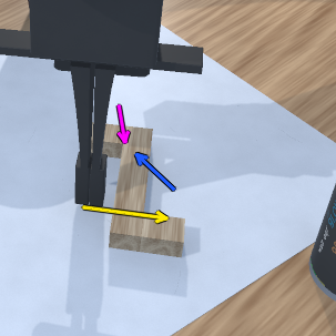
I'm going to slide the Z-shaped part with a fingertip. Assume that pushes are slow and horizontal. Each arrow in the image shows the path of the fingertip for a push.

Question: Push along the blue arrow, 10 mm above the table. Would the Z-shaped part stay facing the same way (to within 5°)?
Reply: No.
